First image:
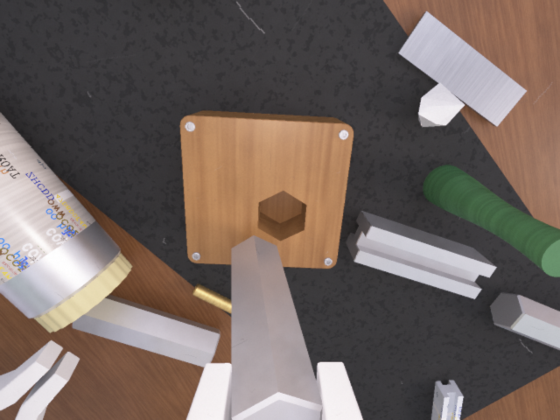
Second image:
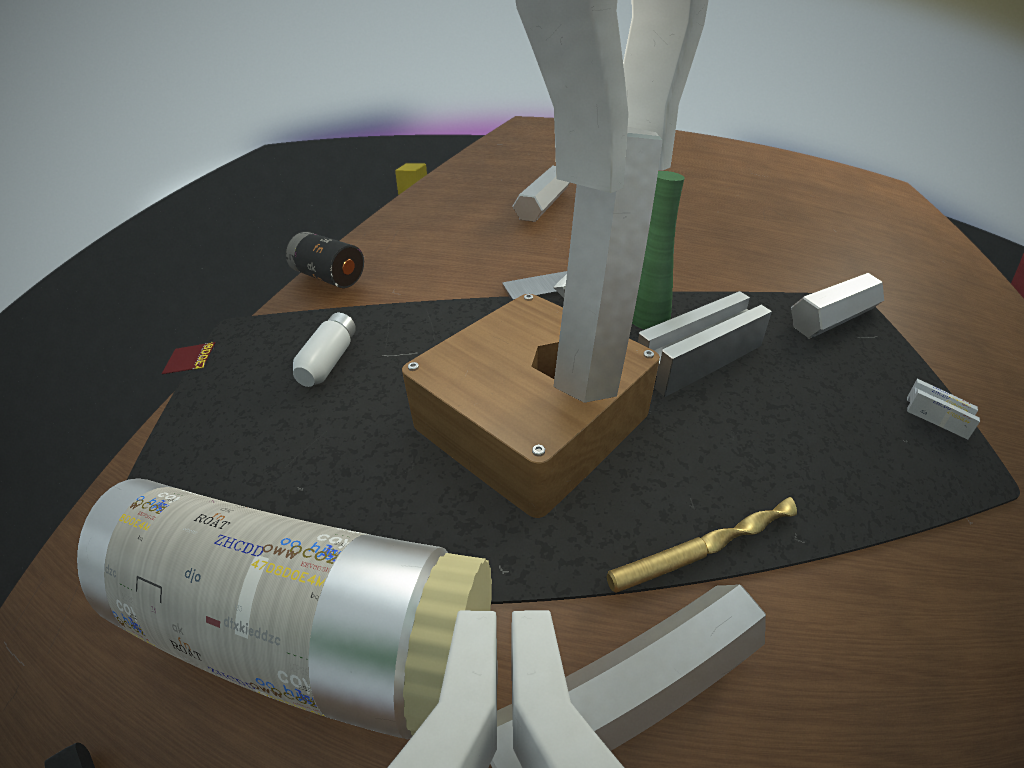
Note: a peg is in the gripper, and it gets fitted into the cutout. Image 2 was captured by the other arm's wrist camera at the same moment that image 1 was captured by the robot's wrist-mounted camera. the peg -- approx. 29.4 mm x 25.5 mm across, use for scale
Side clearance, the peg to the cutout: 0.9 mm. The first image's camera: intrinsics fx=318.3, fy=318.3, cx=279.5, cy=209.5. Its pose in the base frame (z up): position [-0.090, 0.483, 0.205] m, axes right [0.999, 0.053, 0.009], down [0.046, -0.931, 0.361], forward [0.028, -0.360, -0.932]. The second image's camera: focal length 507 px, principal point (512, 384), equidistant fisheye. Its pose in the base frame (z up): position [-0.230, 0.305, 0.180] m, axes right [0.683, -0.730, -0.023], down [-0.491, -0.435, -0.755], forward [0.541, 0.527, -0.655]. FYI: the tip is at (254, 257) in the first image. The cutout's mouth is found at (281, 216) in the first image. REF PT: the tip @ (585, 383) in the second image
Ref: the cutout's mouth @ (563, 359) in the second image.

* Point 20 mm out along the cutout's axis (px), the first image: (282, 231)
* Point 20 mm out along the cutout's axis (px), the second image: (565, 323)
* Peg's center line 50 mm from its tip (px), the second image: (603, 269)
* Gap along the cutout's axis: 8.3 mm
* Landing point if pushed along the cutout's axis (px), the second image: (584, 398)
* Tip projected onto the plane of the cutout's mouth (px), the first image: (255, 250)

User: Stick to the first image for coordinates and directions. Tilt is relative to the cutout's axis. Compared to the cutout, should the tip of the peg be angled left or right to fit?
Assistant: Right.

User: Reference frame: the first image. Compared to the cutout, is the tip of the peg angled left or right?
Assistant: Left.

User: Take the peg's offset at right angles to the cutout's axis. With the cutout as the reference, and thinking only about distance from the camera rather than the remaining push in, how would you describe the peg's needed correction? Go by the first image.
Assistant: Closer to the camera

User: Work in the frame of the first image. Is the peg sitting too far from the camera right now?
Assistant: Yes

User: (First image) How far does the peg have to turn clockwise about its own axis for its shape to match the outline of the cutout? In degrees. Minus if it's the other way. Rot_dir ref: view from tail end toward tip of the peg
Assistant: 3

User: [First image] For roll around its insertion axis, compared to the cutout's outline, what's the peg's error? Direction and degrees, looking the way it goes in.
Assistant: Counterclockwise 3°

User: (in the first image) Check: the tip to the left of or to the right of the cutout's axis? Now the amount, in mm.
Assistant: Left, 14.3 mm

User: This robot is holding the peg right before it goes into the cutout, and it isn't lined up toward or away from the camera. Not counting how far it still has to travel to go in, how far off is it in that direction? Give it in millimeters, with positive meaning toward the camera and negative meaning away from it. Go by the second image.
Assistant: +25.1 mm
